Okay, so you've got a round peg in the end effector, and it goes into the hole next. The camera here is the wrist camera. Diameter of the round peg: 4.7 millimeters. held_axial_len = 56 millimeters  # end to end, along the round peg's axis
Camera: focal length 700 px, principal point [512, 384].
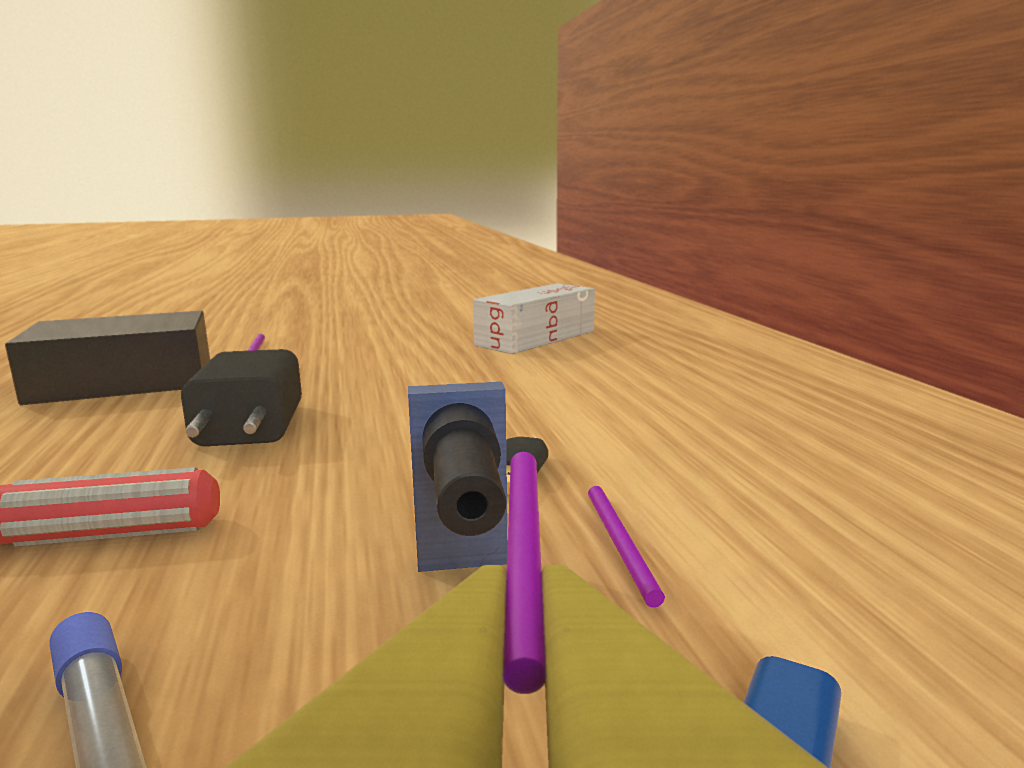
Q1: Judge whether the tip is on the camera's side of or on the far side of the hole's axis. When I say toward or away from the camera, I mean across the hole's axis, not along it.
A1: Camera's side
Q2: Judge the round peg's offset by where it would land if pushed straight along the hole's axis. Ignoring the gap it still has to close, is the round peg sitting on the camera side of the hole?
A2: Yes
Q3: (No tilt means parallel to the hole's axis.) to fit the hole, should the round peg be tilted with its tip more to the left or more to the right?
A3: left
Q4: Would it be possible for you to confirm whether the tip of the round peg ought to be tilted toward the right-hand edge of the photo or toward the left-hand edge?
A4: It ought to be tilted toward the left-hand edge.
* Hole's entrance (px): [472, 505]
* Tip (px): [523, 463]
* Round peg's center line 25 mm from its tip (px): [523, 531]
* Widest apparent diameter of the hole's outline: 31 px
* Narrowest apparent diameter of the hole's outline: 27 px
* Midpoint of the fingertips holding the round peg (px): [524, 584]
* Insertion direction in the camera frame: [-0.14, -0.29, 0.95]
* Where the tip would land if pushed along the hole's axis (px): [520, 455]
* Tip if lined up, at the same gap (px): [474, 515]
